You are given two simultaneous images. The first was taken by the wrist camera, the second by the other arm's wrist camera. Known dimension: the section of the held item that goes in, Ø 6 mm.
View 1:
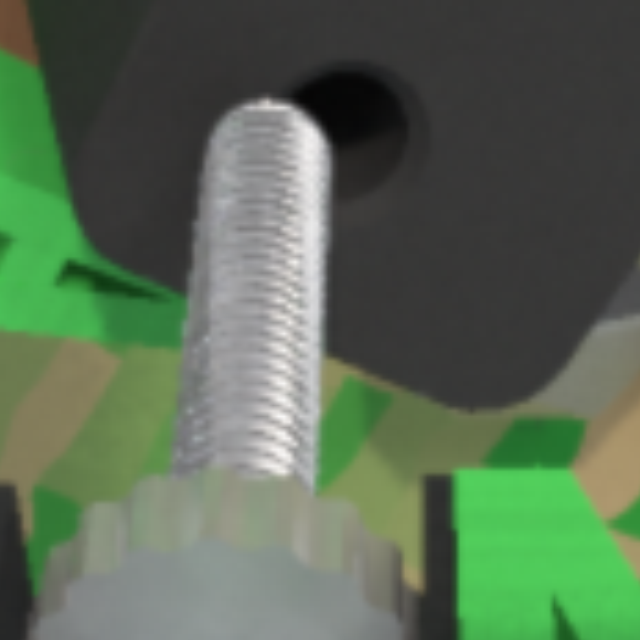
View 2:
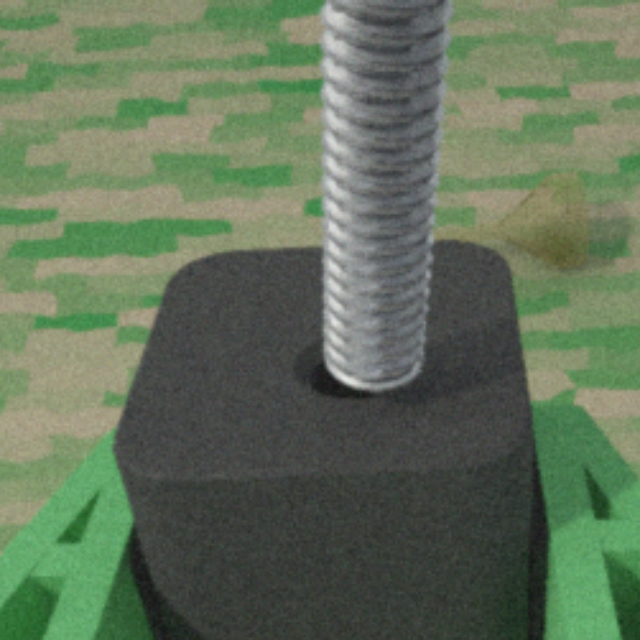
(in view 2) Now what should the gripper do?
Tilt the held item's tail end 6° left and 10° to the far side, pivoting on its leading end. Move the held item 0.8 mm left and 4.2 mm to the far side. Then guide it straight in.
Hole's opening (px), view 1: (343, 147)
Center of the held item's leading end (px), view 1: (268, 157)
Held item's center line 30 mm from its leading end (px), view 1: (237, 541)
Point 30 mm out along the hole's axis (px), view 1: (487, 501)
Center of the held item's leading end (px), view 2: (373, 360)
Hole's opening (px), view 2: (360, 362)
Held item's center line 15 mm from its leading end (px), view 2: (382, 119)
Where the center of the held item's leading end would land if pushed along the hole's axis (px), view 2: (377, 396)
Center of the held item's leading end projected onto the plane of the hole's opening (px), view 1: (259, 132)
